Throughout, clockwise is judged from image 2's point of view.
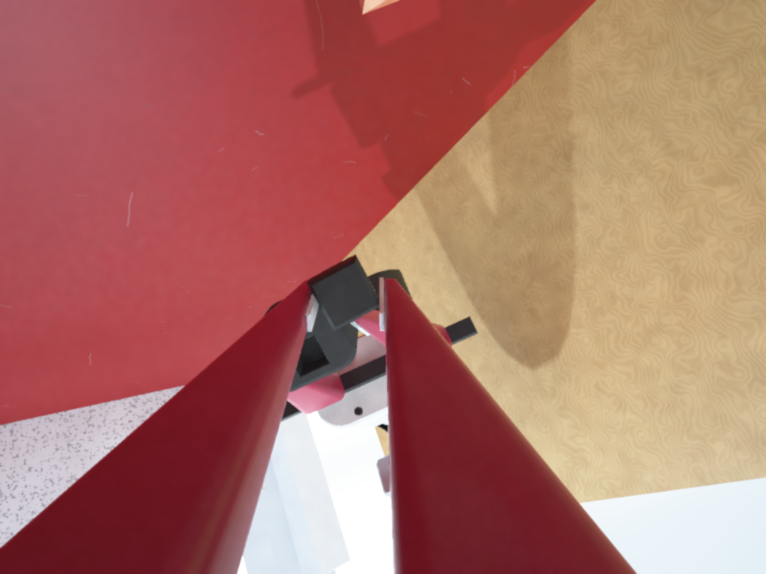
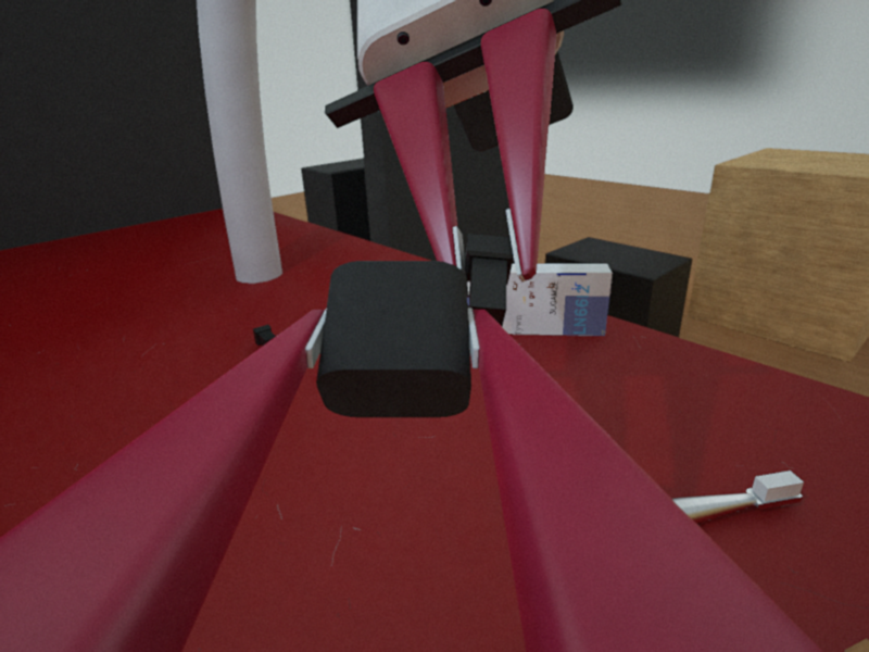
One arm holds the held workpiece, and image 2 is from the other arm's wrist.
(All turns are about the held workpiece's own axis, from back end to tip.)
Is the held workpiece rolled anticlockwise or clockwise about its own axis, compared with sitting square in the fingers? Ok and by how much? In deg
clockwise, 27°
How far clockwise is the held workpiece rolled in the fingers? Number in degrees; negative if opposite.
27
